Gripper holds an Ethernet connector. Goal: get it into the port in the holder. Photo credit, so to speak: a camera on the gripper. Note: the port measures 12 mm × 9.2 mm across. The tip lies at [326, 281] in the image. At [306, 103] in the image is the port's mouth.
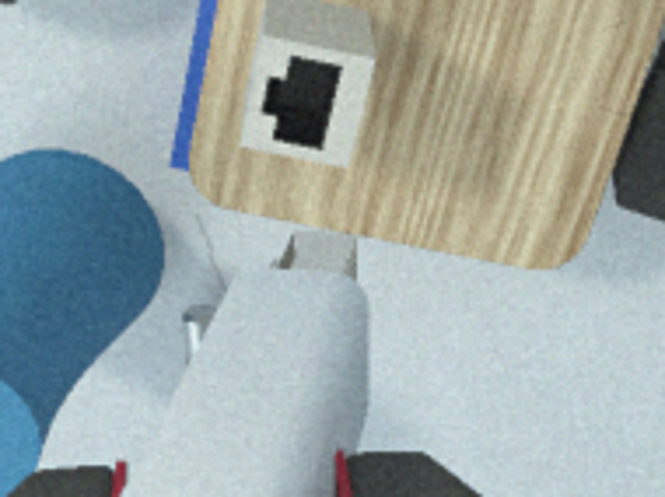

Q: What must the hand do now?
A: Tilt the Ethernet connector's back end 11° right, pivoting on its tip. Turn it 13° clockwise, as seen from its back end. Shift the Ethernet connector 1.9 mm left and 4.3 mm towards the camera. Then slide it straight in.
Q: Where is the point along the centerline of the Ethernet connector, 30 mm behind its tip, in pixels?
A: [267, 433]
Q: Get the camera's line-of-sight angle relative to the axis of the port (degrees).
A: 19°
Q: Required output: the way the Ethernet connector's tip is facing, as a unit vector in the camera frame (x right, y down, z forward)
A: [0.19, -0.48, 0.86]
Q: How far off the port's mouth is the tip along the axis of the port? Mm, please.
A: 43.4 mm
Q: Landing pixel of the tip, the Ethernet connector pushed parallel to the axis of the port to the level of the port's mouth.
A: [321, 134]
